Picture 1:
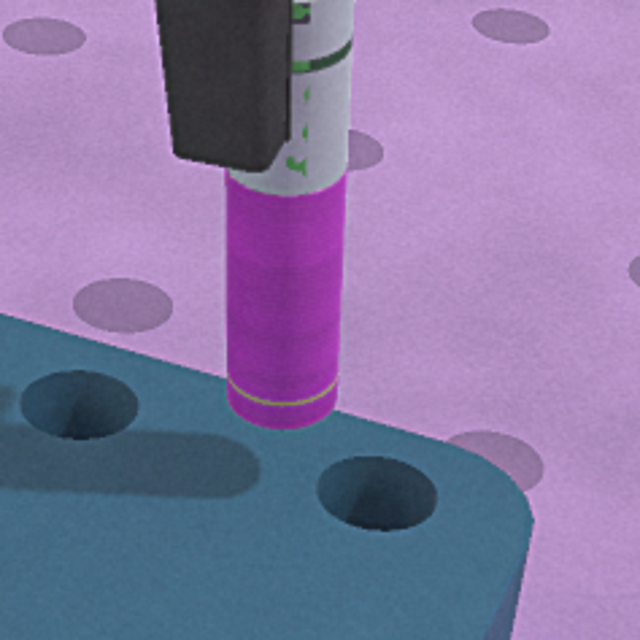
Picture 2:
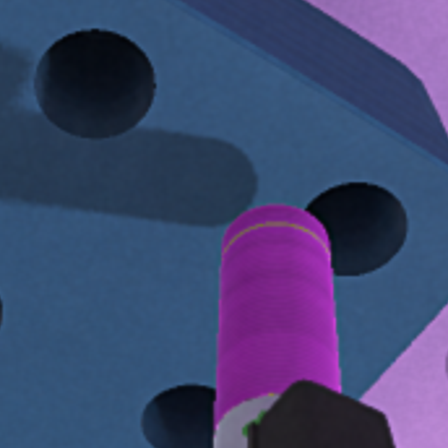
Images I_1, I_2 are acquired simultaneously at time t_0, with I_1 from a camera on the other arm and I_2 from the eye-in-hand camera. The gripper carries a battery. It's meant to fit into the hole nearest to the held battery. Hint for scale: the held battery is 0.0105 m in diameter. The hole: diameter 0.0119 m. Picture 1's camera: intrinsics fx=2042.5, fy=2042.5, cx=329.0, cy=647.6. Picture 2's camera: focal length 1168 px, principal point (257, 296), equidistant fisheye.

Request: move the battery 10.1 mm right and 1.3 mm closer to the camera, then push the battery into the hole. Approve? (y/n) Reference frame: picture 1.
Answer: No. Swing the battery's rear end 3° right and 5° farther from the camera, pivoting on its tip. Then make that move, and guide it straight in.
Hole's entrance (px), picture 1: (377, 492)
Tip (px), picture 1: (282, 396)
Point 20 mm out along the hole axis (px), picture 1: (400, 318)
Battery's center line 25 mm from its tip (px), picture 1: (285, 170)
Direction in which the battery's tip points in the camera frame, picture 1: [-0.03, 0.69, 0.73]
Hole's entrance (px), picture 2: (352, 230)
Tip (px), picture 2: (275, 246)
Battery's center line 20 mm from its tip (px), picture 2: (278, 389)
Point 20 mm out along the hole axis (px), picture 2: (383, 345)
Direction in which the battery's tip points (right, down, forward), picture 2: [0.00, -0.64, 0.77]
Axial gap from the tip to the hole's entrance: 9.1 mm
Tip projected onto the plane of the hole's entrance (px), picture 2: (267, 198)
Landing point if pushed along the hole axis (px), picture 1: (275, 473)
